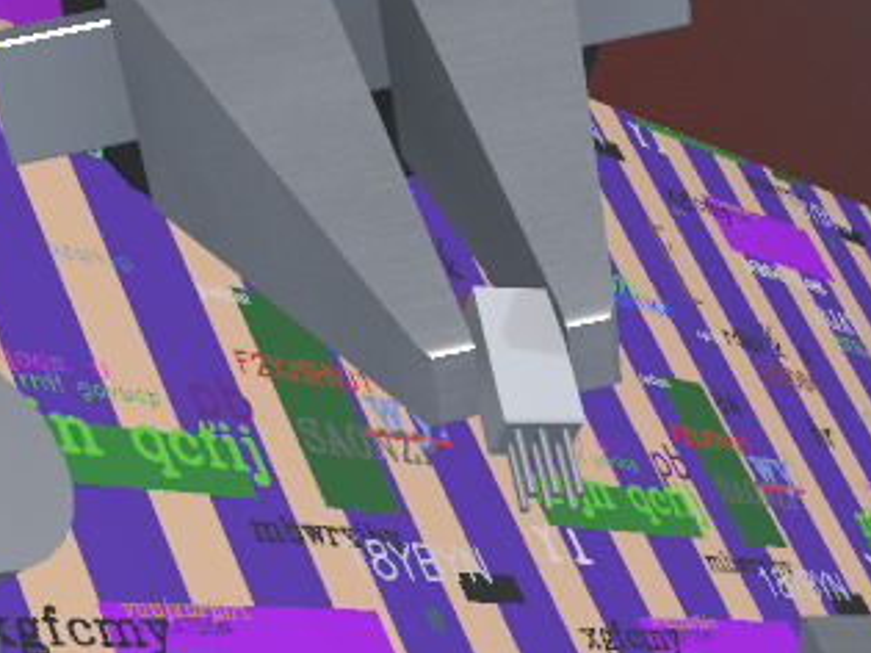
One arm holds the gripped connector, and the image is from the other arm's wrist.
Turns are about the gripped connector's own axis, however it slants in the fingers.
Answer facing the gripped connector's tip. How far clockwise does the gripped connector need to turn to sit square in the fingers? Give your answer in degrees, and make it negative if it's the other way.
-16
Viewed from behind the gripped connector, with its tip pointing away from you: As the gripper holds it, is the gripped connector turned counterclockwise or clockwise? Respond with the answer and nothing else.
Counterclockwise
